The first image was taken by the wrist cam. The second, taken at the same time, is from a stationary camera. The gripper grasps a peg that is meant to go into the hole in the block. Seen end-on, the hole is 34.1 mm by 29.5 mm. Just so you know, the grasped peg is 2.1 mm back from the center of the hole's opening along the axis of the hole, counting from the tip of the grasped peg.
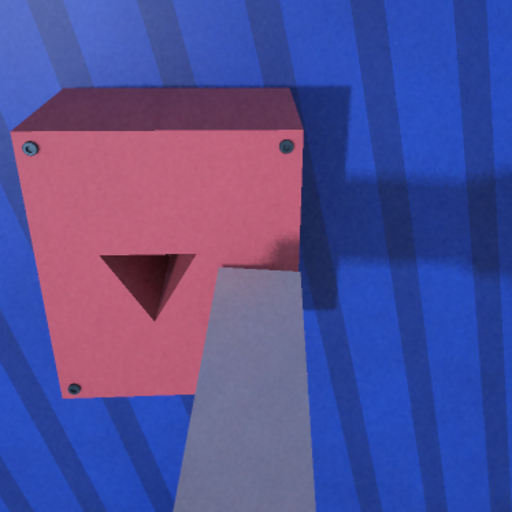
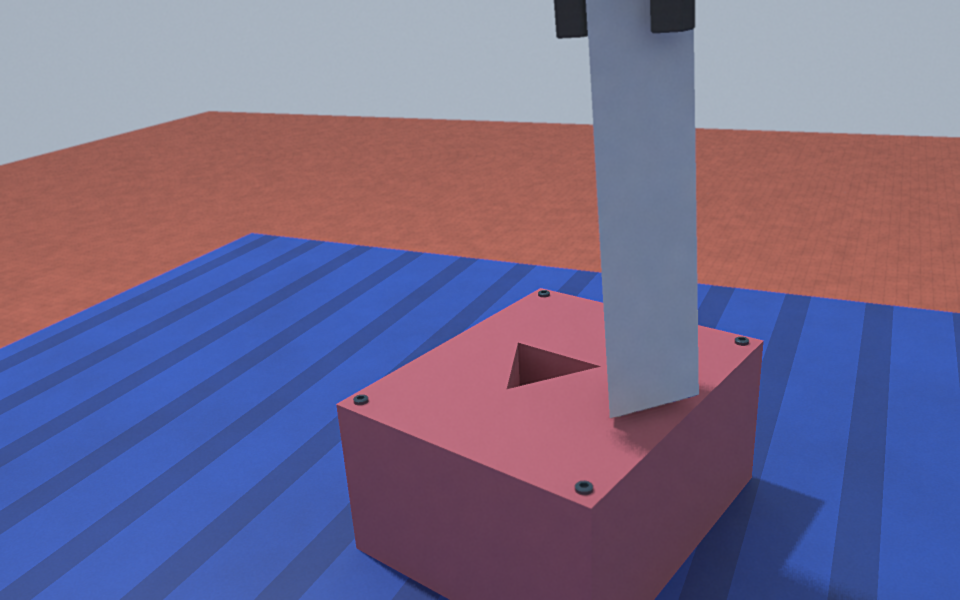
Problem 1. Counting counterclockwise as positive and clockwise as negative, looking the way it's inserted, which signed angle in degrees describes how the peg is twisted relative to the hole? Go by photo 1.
-3°
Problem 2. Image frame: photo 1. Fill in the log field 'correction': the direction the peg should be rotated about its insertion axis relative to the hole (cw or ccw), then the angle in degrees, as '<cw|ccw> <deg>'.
ccw 3
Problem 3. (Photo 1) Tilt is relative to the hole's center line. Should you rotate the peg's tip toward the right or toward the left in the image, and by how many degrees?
Toward the left, 4°
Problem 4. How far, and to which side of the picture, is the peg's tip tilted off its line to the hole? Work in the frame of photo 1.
4° to the right
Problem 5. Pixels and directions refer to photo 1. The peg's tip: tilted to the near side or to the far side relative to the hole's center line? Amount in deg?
1° to the near side
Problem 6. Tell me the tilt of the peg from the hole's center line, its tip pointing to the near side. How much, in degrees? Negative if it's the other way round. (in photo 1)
1
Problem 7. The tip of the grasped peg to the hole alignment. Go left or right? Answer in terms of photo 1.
left
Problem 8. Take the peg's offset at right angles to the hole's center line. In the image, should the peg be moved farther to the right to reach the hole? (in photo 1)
No
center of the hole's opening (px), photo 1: (150, 278)
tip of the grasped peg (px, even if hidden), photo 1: (258, 287)
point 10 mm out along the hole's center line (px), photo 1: (146, 294)
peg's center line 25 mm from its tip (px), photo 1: (255, 333)
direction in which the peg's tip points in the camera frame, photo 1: [0.00, -0.41, 0.91]
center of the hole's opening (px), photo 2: (541, 365)
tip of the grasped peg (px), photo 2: (640, 396)
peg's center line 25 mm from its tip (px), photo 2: (637, 319)
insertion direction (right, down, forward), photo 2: [0.05, 0.92, 0.39]
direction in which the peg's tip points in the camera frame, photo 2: [0.11, 0.93, 0.35]
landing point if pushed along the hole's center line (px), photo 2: (640, 402)
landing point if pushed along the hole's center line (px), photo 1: (258, 284)
